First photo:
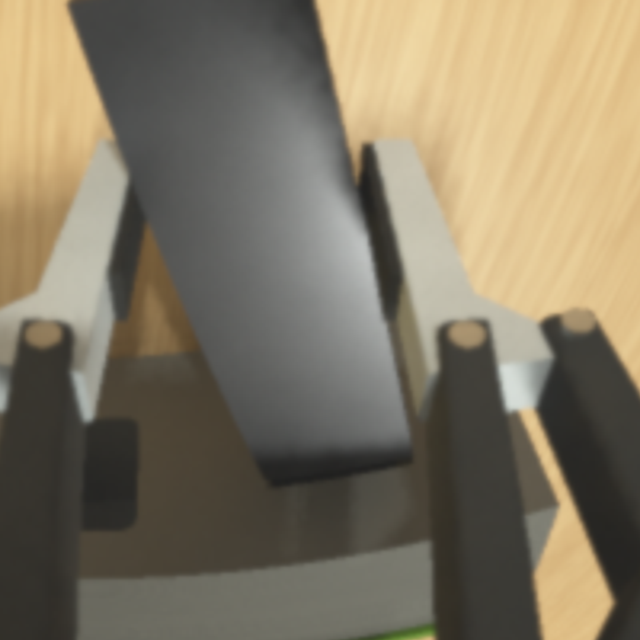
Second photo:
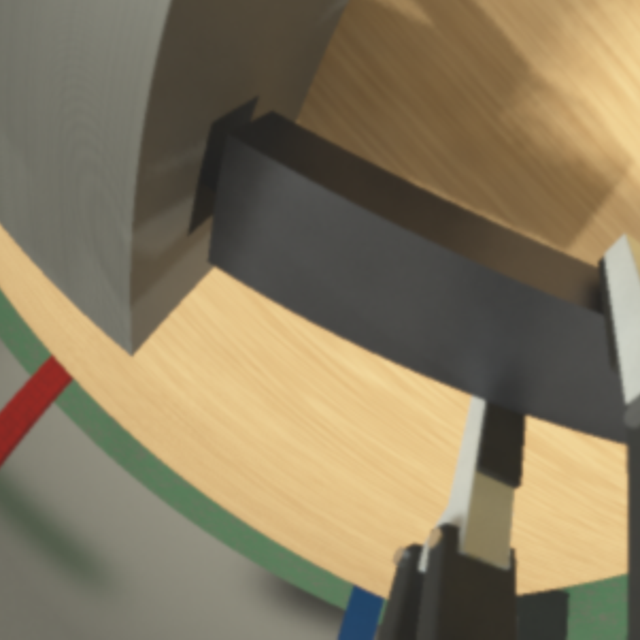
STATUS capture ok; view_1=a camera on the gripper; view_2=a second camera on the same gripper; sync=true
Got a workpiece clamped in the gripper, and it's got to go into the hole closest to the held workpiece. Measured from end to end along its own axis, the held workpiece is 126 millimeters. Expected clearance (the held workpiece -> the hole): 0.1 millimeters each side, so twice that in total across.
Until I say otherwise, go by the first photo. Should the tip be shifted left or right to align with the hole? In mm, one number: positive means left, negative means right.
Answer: 0.2

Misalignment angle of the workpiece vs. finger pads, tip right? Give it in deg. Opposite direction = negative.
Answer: 13

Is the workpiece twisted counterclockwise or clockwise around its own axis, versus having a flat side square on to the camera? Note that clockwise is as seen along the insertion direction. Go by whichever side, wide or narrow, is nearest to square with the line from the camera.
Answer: clockwise

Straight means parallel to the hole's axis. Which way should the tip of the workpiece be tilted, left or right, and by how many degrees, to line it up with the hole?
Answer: Left, 7 degrees

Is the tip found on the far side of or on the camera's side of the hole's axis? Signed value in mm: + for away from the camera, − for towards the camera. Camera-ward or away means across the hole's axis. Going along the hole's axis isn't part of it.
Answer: -1.7

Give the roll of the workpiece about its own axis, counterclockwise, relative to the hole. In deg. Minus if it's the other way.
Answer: -5
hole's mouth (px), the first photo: (335, 448)
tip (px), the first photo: (335, 440)
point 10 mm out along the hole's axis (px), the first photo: (333, 427)
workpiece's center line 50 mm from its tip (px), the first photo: (293, 309)
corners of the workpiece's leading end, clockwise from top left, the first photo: (263, 421), (403, 398), (413, 456), (264, 480)
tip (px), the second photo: (236, 187)
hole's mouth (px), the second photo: (220, 167)
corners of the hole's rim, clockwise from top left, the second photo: (211, 122), (259, 94), (227, 201), (187, 237)
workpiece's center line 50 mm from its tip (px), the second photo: (429, 288)
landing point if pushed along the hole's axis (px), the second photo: (215, 171)
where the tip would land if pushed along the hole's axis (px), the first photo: (337, 454)
